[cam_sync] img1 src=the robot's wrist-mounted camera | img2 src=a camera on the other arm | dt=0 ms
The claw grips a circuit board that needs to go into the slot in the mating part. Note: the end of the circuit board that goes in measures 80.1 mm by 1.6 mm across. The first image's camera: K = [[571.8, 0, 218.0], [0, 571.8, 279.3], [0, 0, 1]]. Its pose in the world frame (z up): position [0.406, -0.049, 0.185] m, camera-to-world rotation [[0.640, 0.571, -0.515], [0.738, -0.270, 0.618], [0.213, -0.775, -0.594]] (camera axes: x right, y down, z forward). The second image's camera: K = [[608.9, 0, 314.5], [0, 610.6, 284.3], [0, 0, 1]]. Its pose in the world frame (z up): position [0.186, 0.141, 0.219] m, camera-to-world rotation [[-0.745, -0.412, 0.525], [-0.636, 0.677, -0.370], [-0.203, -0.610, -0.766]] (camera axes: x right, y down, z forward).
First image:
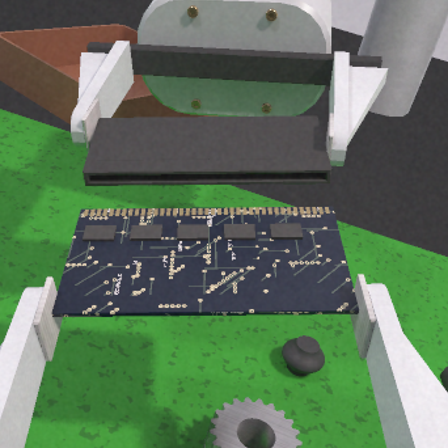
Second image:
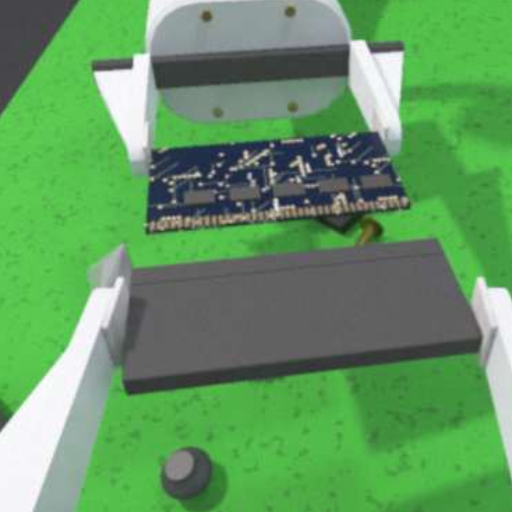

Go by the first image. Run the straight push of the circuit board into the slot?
Yes. It's lined up and straight, so push it straight in.
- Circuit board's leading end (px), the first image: (206, 209)
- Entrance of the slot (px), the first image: (207, 178)
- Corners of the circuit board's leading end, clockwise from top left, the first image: (86, 208), (327, 206), (326, 210), (87, 212)
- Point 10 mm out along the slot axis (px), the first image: (207, 195)
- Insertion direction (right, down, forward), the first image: [-0.01, -0.69, 0.73]
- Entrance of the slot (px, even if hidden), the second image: (289, 259)
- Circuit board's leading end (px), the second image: (281, 220)
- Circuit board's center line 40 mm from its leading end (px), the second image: (268, 150)
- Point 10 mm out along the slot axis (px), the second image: (284, 237)
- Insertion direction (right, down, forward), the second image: [0.15, 0.68, -0.71]
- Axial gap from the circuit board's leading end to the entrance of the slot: 17.9 mm
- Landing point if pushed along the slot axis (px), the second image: (289, 259)
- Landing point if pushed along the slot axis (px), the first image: (207, 178)
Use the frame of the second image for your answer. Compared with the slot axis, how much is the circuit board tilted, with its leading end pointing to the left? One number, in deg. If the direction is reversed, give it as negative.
0
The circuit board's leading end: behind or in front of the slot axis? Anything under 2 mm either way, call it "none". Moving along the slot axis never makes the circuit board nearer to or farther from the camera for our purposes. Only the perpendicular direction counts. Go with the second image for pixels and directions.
none
